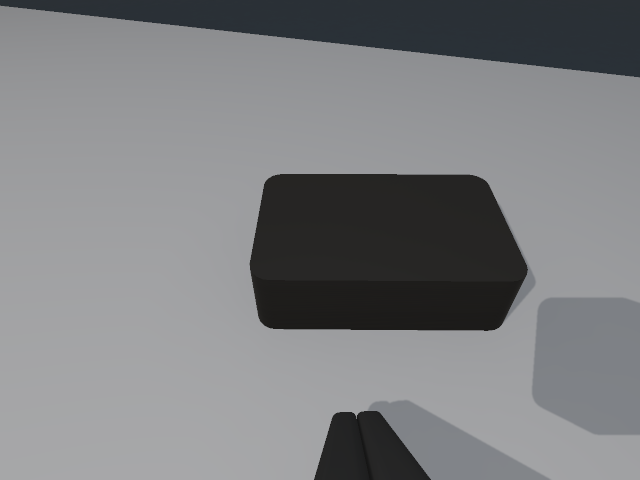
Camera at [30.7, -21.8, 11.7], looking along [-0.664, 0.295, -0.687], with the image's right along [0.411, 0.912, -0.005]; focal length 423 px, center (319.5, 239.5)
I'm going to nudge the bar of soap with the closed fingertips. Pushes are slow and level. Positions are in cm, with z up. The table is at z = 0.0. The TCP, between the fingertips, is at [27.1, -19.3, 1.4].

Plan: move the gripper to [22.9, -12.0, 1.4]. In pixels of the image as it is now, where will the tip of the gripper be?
[481, 234]

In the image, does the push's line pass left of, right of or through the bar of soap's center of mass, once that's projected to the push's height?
Right of it

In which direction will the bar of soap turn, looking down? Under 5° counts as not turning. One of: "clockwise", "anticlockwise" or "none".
anticlockwise

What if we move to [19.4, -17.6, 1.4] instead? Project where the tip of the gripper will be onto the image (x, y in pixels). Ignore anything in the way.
[301, 219]

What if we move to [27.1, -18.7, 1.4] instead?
[376, 417]

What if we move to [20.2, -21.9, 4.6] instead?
[163, 193]
